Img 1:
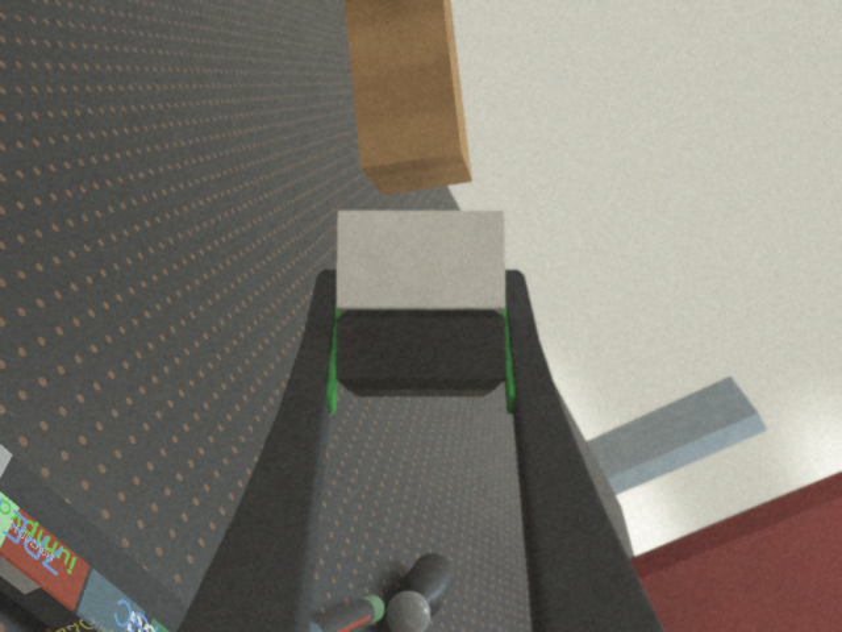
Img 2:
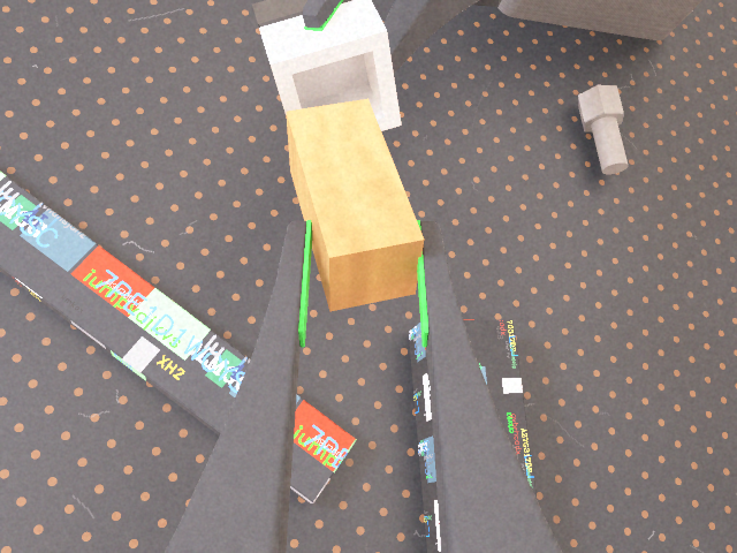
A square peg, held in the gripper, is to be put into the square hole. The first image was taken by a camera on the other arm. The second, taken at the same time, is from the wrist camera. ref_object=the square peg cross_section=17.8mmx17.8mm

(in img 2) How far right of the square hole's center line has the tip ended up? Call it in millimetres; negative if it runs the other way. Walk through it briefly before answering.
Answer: Tip at (327, 136), square hole at (340, 96)
Gap along the axis ≈ 11.9 mm
Pushed straight in, it lands at (316, 104)
Its miss has a component of 24.7 px left
Scale that way ≈ 4.34 px/mm
Offset = 24.7 / 4.34 = 5.7 mm
Final answer: -5.7
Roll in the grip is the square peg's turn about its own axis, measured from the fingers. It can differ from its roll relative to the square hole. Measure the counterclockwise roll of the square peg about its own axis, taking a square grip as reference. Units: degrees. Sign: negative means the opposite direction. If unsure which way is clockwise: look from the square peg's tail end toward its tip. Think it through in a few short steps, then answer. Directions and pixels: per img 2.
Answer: Across its tip, its midline runs from (288, 142) to (366, 129)
Square in the fingers, that would run from (288, 143) to (366, 128)
So it's rolled about 2° clockwise
Final answer: -2
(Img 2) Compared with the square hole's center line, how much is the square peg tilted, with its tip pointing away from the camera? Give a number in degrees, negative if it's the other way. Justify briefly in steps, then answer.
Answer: Tip at (327, 136)
30 mm back along its center line: (362, 240)
If it were straight, that would be at (361, 229)
The difference has a component of 11.0 px farther from the camera
At about 3.48 px/mm, that's 11.0 / 3.48 = 3.2 mm
Its tail end leans asin(3.2 / 30) = 6° that way, so its tip points closer to the camera
Final answer: -6
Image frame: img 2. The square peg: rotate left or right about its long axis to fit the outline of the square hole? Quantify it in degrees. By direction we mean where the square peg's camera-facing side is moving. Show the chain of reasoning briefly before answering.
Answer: Across its tip, its midline runs from (288, 142) to (366, 129)
Matched to the square hole, that would run from (289, 147) to (366, 124)
So it's rolled about 10° right
Final answer: left, 10°
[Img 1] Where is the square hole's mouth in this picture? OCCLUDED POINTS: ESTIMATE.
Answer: (420, 230)
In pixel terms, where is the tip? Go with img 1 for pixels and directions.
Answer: (419, 175)
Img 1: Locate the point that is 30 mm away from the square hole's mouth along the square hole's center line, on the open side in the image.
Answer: (420, 68)
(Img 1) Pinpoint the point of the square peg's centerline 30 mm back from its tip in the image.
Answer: (402, 23)
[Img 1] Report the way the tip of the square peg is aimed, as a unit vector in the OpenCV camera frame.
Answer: [0.11, 0.98, -0.15]
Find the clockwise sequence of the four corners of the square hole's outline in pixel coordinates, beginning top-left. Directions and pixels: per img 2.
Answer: (291, 74), (372, 50), (384, 117), (310, 139)
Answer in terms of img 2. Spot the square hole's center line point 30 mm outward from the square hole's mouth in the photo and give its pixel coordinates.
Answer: (373, 180)
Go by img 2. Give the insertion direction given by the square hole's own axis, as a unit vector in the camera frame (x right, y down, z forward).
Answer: [-0.25, -0.73, 0.64]
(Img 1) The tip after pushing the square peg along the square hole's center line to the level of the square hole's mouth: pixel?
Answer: (419, 238)
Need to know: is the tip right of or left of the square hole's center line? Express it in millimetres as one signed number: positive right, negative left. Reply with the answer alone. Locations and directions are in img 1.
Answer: -0.3
